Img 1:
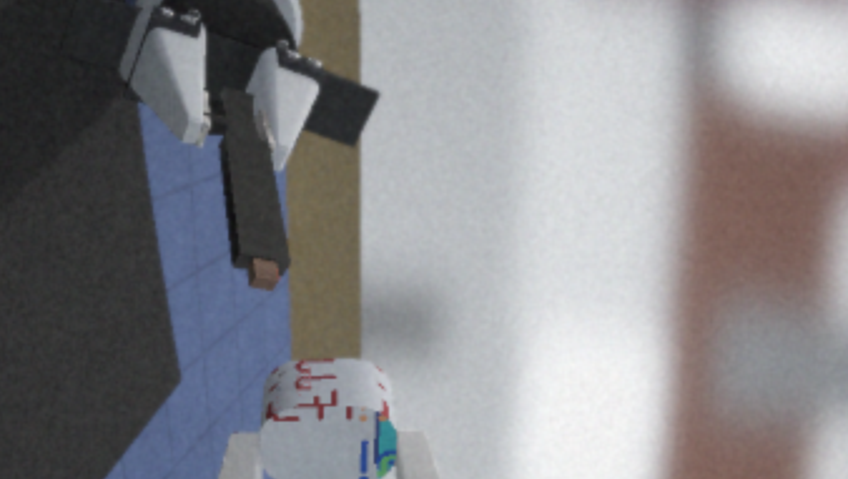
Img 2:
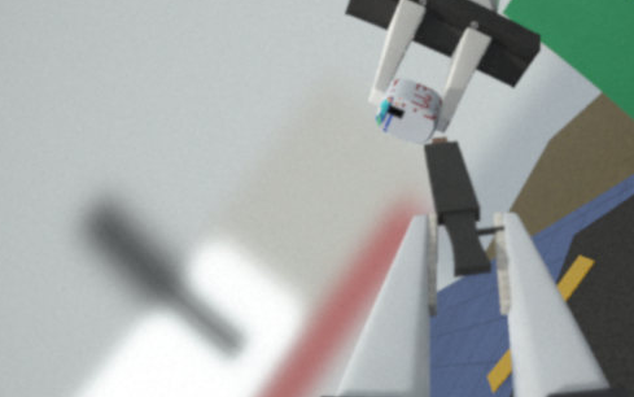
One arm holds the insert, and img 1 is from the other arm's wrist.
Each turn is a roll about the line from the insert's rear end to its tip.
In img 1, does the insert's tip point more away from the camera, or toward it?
toward
